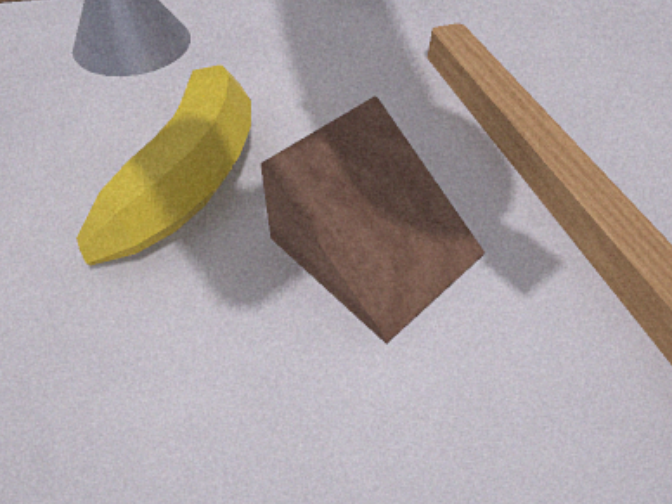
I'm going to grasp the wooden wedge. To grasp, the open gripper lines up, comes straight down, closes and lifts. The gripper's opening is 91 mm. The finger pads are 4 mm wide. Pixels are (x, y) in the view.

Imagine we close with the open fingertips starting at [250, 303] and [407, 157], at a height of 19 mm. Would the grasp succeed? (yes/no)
yes
